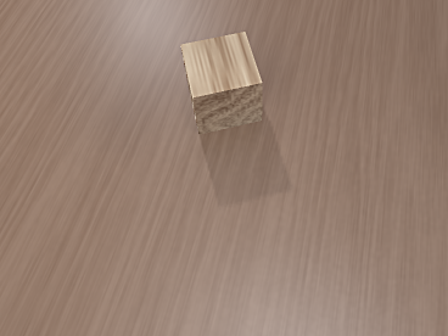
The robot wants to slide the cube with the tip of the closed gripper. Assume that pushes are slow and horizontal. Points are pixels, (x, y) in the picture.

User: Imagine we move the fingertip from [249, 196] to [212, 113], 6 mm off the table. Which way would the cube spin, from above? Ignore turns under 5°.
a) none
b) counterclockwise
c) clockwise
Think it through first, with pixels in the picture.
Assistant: In the picture, it goes mostly up.
The center of mass is at [222, 83]. Projected to the push's height, it's at [223, 95].
The push's line passes left of the center of mass.
Pushing up, left of the center of mass, turns it clockwise.
Answer: c
